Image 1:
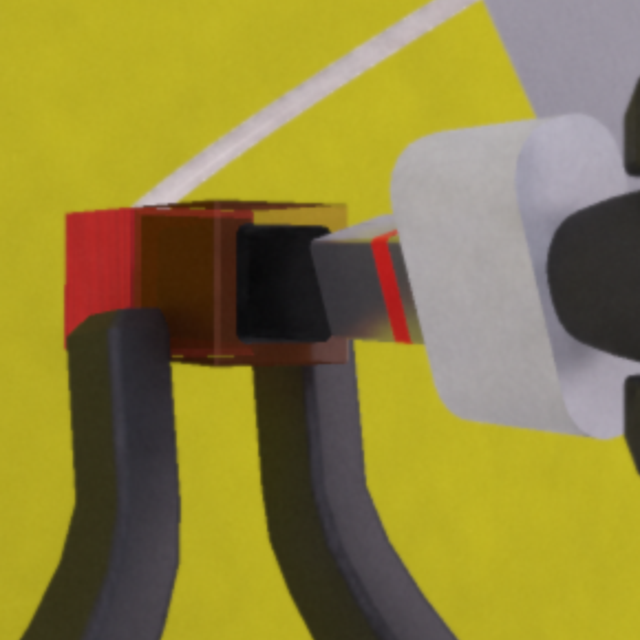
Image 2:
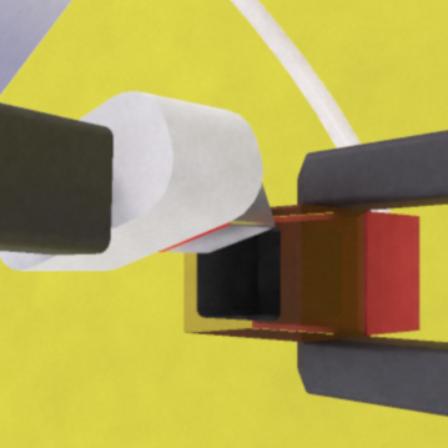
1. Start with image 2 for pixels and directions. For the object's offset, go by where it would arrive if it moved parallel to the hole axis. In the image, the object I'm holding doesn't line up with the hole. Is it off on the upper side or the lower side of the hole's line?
upper
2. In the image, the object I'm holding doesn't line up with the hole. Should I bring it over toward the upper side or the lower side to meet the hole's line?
lower
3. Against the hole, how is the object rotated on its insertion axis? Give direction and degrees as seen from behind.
Anticlockwise 17°
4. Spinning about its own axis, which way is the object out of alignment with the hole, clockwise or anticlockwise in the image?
It's out anticlockwise.
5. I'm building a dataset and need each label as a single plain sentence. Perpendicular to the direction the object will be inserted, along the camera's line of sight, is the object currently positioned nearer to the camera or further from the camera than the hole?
It is positioned further from the camera.
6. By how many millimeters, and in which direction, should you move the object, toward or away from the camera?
1.5 mm toward the camera
